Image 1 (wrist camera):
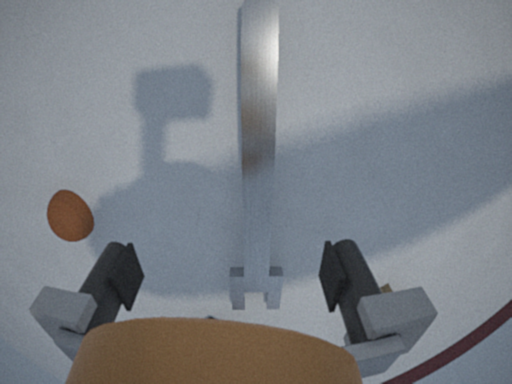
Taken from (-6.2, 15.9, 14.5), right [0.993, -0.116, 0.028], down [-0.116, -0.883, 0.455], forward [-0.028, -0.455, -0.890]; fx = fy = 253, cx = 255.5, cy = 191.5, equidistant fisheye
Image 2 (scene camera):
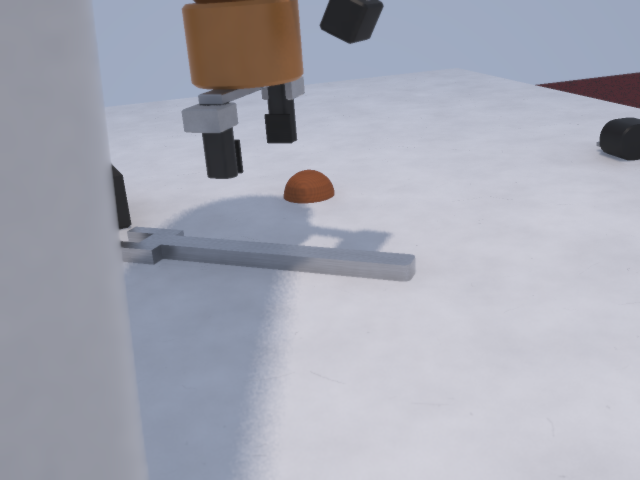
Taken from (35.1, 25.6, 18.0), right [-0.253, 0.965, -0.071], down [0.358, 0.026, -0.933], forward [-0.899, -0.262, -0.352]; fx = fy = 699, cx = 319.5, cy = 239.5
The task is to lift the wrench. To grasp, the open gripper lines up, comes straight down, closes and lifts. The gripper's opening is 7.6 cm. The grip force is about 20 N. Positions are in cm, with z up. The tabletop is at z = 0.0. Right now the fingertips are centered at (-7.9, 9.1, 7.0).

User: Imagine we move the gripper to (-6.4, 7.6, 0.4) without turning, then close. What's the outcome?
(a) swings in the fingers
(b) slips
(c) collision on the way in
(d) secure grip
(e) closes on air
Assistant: d
